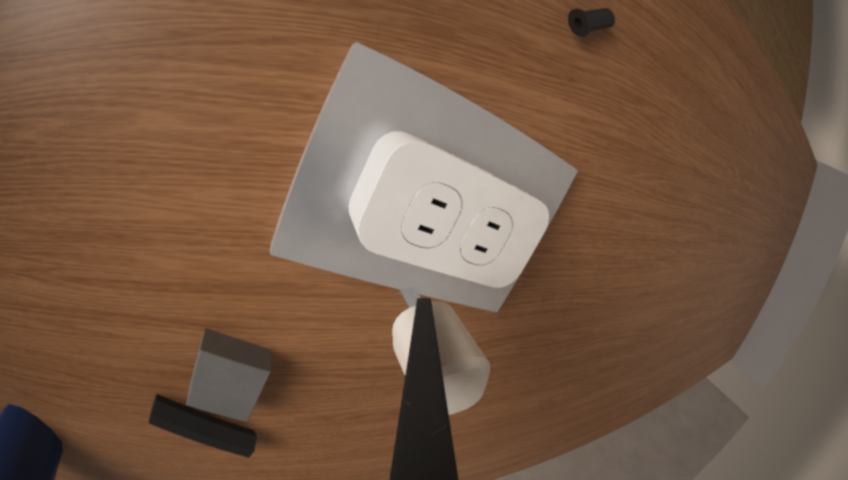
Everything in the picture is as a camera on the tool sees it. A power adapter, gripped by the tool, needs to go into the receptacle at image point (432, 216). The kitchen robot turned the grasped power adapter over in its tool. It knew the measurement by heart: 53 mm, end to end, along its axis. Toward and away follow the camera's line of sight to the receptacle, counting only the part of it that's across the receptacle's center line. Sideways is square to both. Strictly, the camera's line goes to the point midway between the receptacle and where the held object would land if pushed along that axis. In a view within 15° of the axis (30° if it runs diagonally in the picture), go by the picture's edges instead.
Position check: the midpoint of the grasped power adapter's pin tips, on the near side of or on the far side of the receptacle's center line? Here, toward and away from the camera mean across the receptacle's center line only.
Far side
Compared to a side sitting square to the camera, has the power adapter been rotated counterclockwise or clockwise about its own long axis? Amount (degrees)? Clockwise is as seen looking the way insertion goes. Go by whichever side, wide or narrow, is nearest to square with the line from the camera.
Clockwise, 21 deg
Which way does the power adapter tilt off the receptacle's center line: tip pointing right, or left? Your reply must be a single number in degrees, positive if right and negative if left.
0
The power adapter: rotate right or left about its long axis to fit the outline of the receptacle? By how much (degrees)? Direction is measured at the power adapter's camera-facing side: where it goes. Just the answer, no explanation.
Right, 27 deg
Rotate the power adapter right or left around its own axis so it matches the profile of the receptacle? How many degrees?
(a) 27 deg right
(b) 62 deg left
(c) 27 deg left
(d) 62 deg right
a
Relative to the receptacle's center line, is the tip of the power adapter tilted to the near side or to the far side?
Near side
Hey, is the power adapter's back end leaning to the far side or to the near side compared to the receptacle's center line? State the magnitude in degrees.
Far side, 3 deg
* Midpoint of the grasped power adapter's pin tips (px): [407, 300]
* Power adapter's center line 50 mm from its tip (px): [454, 387]
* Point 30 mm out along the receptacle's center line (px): [461, 247]
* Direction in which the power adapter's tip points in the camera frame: [-0.35, -0.46, 0.82]
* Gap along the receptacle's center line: 11.2 mm
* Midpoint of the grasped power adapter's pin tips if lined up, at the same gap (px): [442, 227]
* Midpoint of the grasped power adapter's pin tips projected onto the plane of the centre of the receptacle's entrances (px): [400, 286]
